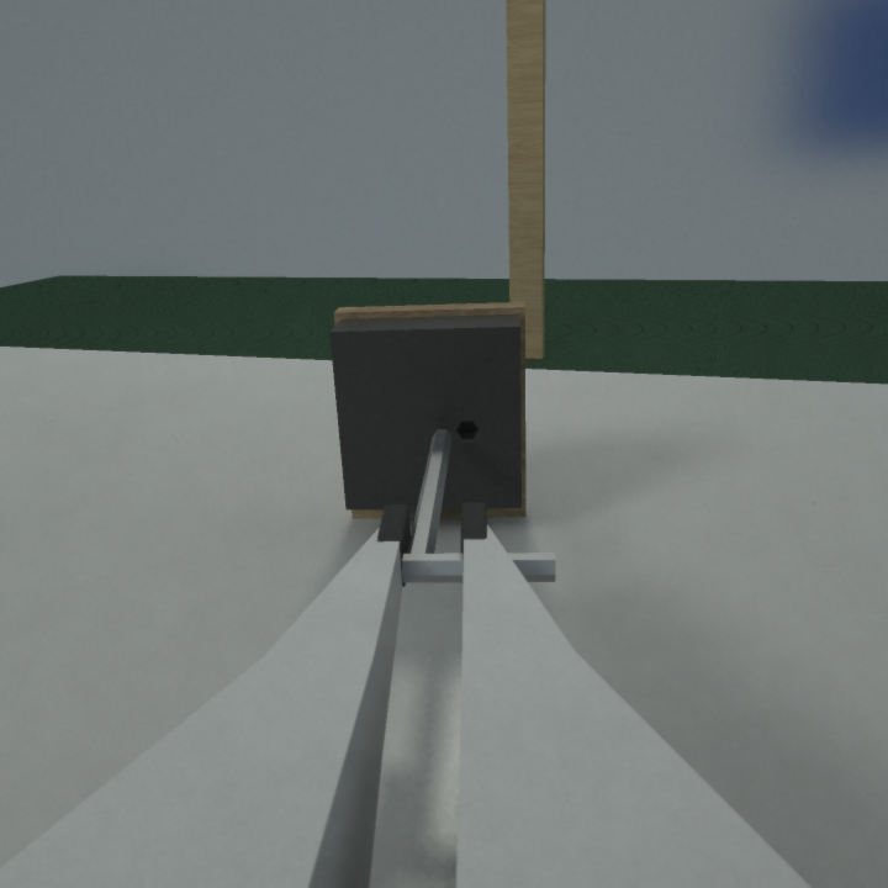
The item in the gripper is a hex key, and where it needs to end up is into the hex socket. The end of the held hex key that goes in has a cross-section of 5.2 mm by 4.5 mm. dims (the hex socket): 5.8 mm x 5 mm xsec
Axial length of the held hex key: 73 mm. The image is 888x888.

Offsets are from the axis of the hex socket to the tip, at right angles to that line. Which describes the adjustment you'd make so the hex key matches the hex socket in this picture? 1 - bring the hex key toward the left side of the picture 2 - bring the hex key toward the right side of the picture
2
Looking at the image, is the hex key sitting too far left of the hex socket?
Yes
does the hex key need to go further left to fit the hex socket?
no
